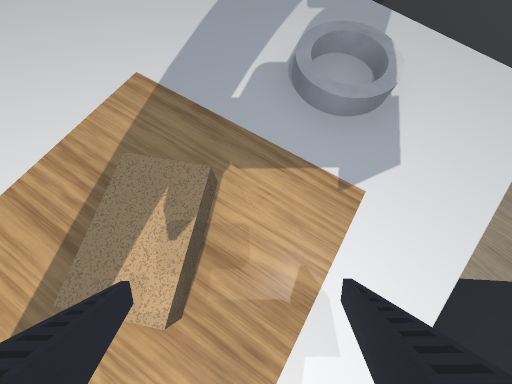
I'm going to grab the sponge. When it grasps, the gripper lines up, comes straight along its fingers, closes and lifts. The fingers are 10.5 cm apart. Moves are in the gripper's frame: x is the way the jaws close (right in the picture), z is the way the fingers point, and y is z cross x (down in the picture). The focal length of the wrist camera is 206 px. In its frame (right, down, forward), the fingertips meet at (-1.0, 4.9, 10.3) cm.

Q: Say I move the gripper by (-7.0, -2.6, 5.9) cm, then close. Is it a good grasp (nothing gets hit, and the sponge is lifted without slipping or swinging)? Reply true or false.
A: true

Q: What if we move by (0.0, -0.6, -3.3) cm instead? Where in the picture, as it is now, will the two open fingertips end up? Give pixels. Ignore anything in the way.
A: (72, 347) and (382, 343)
